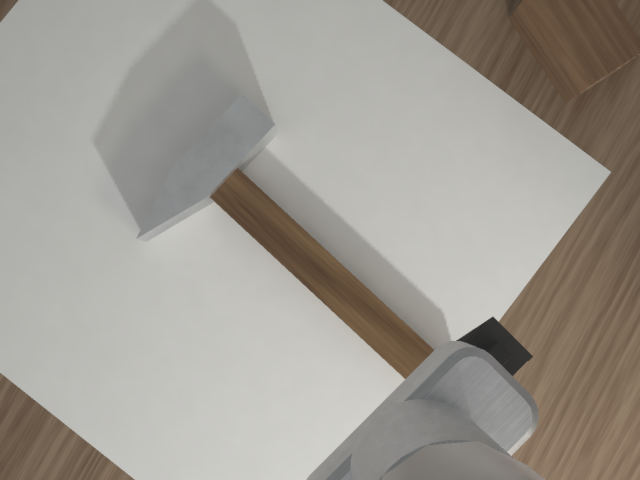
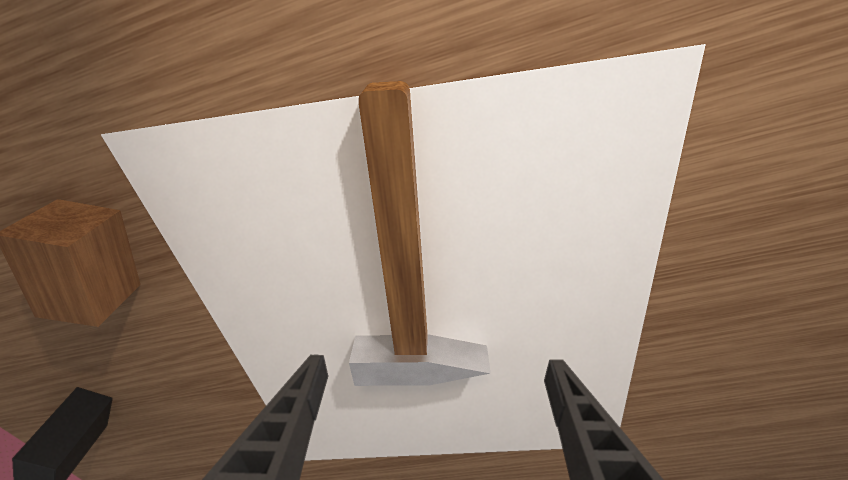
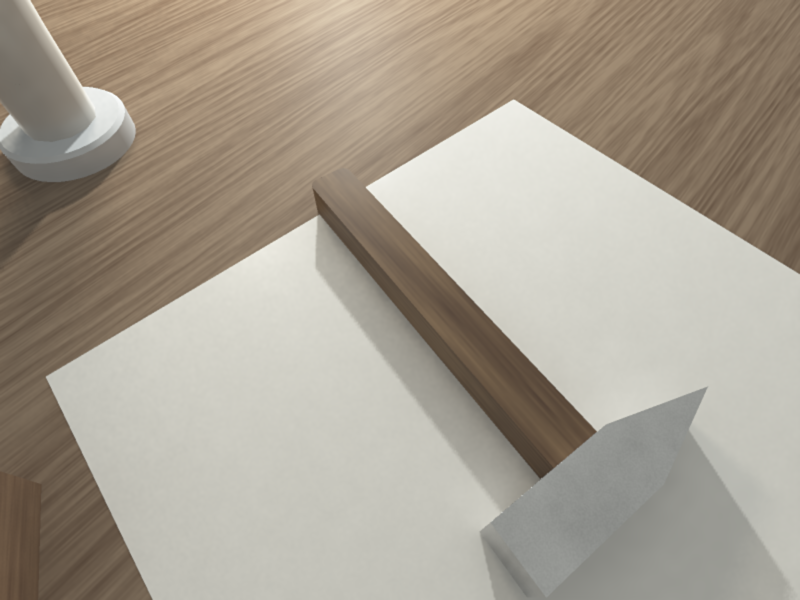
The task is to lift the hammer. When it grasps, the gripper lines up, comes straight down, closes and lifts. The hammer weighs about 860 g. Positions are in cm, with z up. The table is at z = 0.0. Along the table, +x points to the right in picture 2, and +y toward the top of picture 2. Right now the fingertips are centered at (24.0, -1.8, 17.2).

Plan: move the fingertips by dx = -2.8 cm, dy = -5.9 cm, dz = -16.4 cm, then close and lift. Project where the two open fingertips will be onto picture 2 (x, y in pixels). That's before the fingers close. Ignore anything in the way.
(353, 240) and (446, 241)

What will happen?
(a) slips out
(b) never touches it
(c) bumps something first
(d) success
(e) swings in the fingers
e

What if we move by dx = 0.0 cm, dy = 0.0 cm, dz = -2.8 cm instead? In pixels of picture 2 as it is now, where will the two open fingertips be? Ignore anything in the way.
(344, 306) and (529, 308)

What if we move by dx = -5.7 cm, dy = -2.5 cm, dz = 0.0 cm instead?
(181, 405) and (375, 410)

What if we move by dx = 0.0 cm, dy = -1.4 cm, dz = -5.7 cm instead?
(360, 286) and (512, 288)

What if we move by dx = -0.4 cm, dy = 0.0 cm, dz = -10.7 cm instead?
(365, 207) and (492, 208)

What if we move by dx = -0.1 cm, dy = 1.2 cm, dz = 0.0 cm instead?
(317, 340) and (549, 345)

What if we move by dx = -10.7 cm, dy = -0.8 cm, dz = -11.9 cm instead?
(200, 207) and (317, 208)

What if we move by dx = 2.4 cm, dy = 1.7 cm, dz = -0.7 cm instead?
(399, 315) and (628, 318)

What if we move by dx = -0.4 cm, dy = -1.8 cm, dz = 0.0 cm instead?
(321, 398) and (524, 403)
